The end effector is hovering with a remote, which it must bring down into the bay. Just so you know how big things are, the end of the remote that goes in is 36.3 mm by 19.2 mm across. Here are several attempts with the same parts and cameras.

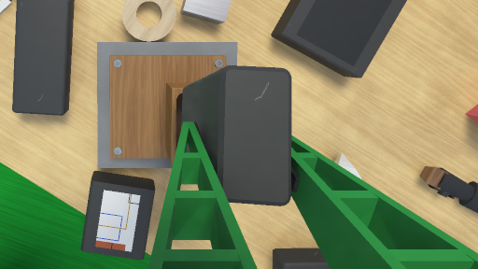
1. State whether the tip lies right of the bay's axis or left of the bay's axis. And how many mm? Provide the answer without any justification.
0 mm
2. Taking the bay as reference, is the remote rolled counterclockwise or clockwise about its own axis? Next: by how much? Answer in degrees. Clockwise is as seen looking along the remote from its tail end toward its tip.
Clockwise, 3°
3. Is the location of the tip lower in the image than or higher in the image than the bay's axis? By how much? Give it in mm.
Higher, 6 mm
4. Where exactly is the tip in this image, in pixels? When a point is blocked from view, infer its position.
(198, 118)
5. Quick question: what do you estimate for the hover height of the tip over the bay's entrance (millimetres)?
7 mm

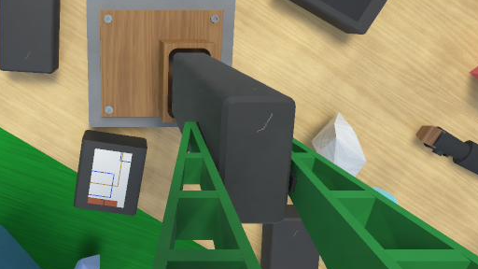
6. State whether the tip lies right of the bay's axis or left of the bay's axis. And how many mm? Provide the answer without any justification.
0 mm
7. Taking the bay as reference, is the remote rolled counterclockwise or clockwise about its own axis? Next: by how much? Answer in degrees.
0°
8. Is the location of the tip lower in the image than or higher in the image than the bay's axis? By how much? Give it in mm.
0 mm
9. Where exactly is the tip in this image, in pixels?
(189, 84)
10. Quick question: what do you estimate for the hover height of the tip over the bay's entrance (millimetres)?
0 mm

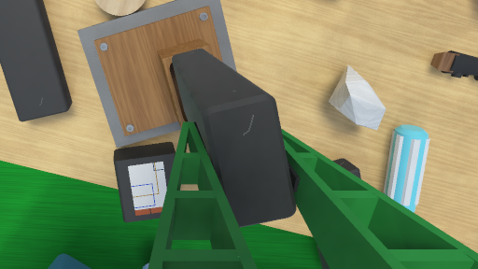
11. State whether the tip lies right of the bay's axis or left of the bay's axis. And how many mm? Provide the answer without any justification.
Left, 3 mm
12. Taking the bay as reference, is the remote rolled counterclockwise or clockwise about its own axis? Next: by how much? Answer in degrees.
Clockwise, 2°
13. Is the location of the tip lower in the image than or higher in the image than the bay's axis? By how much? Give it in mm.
Higher, 6 mm
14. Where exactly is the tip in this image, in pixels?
(194, 81)
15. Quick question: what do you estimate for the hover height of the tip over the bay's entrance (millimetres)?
7 mm

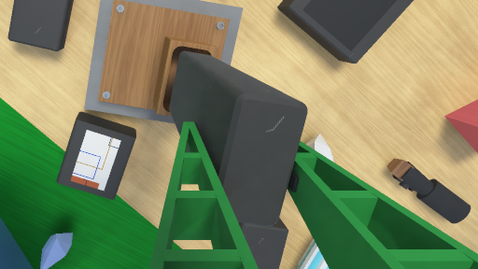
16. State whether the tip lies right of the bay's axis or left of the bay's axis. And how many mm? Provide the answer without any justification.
0 mm
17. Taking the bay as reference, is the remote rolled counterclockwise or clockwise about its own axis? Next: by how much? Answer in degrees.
0°
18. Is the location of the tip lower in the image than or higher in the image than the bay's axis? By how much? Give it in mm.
Higher, 1 mm
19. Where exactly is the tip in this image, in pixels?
(190, 84)
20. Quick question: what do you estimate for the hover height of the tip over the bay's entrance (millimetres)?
10 mm

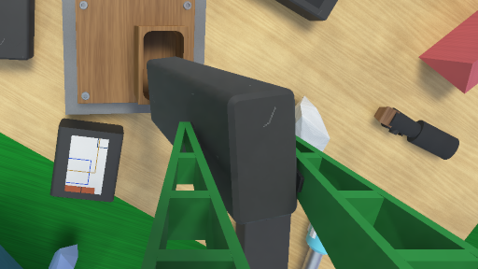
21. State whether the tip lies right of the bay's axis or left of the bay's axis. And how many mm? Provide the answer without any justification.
0 mm
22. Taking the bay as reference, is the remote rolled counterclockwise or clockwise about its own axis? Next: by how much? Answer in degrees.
Counterclockwise, 5°
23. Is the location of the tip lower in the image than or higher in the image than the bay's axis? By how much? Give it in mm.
Lower, 12 mm
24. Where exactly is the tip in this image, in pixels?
(164, 89)
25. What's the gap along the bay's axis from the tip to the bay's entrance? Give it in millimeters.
Can't tell exactly when looking along the axis: about 0 to 18 mm. A look from the side would settle it.

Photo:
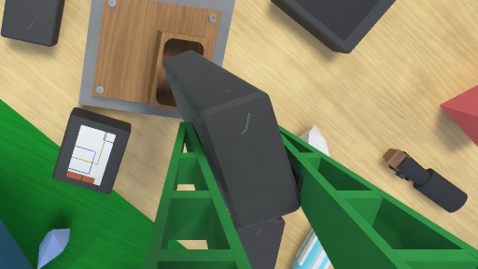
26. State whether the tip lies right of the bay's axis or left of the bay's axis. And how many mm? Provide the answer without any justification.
Right, 3 mm
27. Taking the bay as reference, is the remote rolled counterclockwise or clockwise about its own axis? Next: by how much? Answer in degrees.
Counterclockwise, 29°
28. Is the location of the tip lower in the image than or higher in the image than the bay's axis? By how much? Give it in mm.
Lower, 4 mm
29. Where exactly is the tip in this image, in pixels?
(187, 84)
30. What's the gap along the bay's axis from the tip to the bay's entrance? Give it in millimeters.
Can't tell exactly when looking along the axis: about 1 to 22 mm. A look from the side would settle it.

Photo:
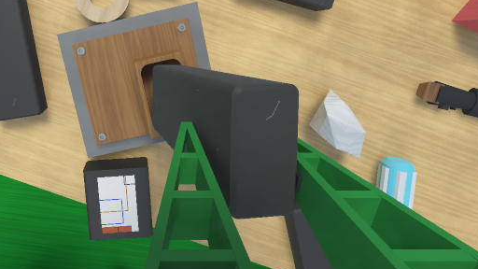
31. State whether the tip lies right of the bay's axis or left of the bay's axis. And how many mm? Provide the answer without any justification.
Right, 1 mm
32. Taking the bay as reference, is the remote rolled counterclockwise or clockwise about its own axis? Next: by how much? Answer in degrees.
Clockwise, 13°
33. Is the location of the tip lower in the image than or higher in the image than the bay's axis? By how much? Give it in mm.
0 mm
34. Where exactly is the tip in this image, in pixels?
(168, 96)
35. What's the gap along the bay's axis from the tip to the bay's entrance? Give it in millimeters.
Can't tell exactly when looking along the axis: about 0 to 14 mm. A look from the side would settle it.

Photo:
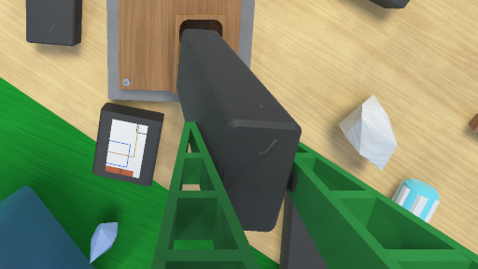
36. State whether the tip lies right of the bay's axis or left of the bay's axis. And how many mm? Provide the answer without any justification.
Left, 2 mm
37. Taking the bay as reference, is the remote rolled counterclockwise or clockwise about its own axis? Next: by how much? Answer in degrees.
Clockwise, 4°
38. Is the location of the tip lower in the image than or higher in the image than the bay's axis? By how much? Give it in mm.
Lower, 2 mm
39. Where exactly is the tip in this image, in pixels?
(196, 60)
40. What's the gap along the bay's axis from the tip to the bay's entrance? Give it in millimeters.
Can't tell exactly when looking along the axis: about 0 to 15 mm. A look from the side would settle it.
